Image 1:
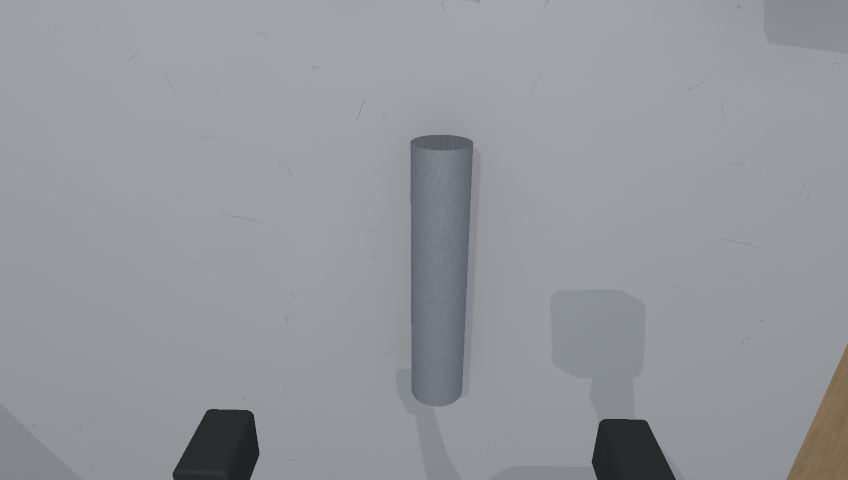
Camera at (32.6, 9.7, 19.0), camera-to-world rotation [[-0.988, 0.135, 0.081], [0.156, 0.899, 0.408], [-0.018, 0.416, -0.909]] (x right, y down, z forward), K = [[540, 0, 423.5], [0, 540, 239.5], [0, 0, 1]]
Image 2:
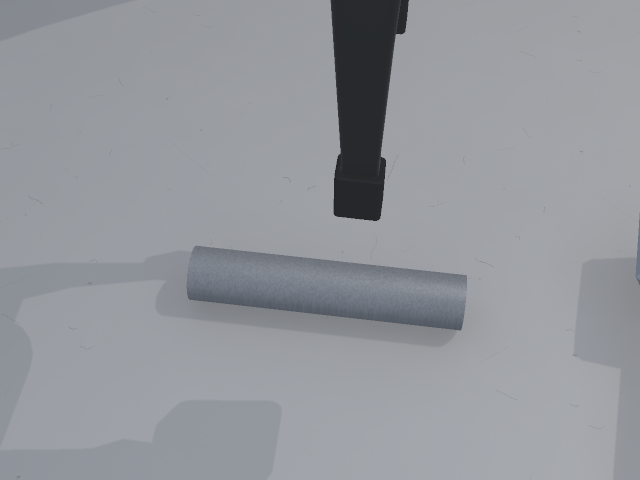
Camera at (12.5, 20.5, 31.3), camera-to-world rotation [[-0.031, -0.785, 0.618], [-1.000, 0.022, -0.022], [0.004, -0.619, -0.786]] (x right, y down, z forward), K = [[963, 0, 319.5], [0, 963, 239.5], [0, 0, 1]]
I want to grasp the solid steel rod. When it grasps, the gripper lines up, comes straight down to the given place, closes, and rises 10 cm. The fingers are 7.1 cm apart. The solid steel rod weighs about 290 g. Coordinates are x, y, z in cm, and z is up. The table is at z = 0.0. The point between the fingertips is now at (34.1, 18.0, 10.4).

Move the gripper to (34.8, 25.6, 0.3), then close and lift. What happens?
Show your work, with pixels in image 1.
Open fingertips: (358, 392) and (519, 396)
Their height above the table: 0.3 cm
Way in: clear.
Between the pads: nothing. They close 0.5 cm to the side of it.
Answer: The fingers miss it, and close on air.

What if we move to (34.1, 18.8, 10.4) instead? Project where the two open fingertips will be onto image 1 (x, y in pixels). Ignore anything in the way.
(267, 459) and (595, 468)
